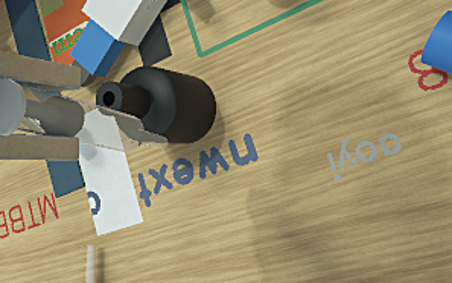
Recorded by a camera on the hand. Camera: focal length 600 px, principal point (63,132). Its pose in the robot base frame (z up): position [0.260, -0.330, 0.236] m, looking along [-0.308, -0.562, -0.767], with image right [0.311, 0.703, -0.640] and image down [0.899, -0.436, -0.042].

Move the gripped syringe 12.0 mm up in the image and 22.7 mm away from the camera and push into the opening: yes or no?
No. Swing the gripped syringe's rear end 6° down in the image, pivoting on its leading end. Then make that move, and slide it straight in.
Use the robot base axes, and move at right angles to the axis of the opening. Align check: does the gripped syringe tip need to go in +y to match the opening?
No
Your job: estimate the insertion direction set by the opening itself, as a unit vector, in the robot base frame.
[0.00, 0.00, -1.00]
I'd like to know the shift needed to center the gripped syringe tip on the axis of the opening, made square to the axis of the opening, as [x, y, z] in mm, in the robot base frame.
[-22.1, -13.0, 0.0]
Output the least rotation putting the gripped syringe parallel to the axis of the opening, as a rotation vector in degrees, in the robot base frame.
[3, 5, 0]
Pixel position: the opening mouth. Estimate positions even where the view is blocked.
(108,98)
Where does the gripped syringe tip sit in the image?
(162,142)
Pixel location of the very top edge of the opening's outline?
(109,90)
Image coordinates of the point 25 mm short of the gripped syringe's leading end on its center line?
(115,130)
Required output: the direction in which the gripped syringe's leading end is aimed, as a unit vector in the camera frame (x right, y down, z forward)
[0.63, 0.14, 0.76]
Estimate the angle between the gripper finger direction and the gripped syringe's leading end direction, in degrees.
6°
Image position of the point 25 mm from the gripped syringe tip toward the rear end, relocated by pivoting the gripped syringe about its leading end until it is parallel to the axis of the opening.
(115,139)
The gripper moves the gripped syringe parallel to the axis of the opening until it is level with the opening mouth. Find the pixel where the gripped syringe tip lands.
(164,142)
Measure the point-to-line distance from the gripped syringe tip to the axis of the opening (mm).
25.7 mm
